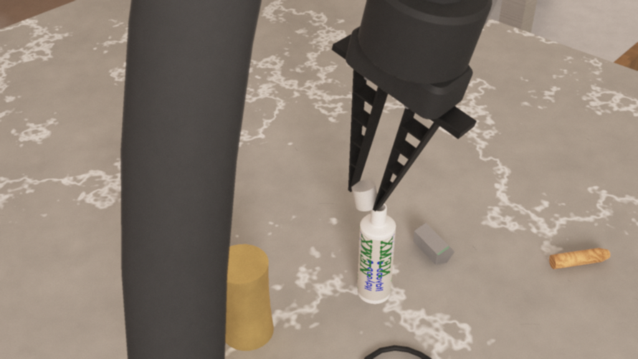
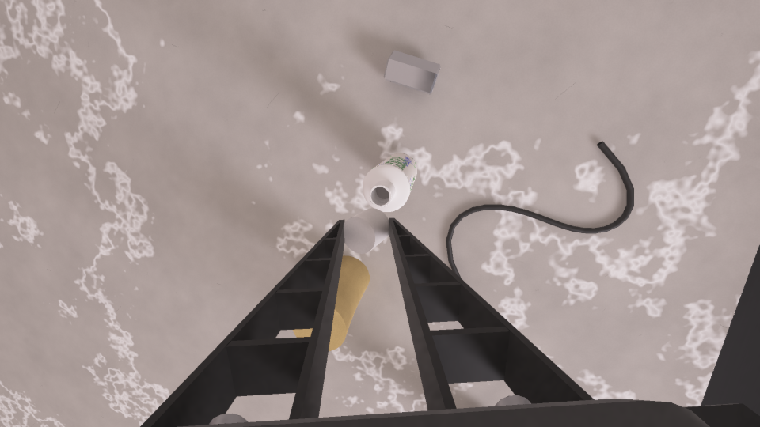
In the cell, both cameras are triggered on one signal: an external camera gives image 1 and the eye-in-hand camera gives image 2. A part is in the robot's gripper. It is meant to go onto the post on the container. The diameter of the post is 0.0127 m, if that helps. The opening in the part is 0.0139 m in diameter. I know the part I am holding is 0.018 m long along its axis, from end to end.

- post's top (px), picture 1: [379, 207]
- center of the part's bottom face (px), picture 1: [367, 205]
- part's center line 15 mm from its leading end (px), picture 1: [363, 188]
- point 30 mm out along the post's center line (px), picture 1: [380, 177]
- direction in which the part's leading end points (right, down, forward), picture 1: [0.21, 0.86, 0.46]
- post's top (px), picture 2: [380, 196]
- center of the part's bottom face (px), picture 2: [374, 224]
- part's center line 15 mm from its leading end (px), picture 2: [360, 234]
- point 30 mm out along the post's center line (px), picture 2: [368, 211]
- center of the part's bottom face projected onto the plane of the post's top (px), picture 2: [378, 219]
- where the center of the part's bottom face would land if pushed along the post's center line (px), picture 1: [367, 214]
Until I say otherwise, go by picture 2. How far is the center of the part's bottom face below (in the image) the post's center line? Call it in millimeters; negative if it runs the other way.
13.3
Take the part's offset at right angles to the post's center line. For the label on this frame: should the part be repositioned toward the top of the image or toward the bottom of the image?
Top
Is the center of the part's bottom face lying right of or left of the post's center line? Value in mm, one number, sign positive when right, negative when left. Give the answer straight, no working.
-1.3
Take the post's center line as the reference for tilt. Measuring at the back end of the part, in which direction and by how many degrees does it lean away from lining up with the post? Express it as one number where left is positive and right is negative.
+16°
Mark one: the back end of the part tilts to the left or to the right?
left
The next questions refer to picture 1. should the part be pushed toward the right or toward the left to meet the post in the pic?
toward the right
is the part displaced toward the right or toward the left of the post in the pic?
toward the left
